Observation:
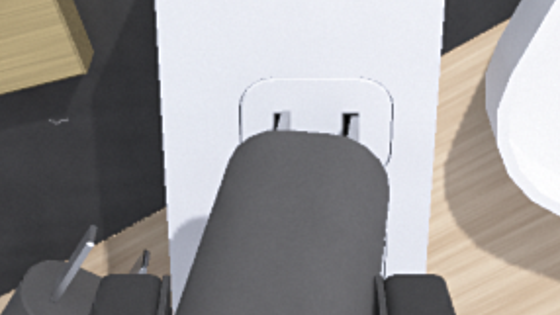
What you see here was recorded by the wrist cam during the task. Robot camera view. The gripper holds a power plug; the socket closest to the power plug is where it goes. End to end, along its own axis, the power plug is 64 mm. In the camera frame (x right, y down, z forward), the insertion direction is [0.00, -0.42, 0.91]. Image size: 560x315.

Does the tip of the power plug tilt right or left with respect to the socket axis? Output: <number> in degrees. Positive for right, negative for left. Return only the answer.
9

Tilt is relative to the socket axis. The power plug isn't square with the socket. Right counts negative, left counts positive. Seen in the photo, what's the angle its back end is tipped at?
9°

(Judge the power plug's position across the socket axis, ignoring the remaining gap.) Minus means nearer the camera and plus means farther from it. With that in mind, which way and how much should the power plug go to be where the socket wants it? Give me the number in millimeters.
+1 mm

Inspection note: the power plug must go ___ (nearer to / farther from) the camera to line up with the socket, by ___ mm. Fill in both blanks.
Farther from, 1 mm

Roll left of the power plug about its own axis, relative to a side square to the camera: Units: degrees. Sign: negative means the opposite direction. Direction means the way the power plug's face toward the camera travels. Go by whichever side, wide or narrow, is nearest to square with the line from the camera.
10

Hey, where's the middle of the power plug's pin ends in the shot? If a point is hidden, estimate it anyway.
(320, 127)

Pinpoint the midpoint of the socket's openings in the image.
(315, 130)

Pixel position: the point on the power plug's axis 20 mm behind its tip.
(306, 192)

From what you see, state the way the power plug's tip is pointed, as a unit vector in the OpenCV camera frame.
[0.15, -0.42, 0.89]

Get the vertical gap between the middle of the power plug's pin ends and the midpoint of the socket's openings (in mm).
1

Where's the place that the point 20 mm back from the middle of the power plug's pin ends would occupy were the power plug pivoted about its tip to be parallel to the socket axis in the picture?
(324, 192)

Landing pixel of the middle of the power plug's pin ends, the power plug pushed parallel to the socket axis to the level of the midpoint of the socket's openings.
(320, 123)
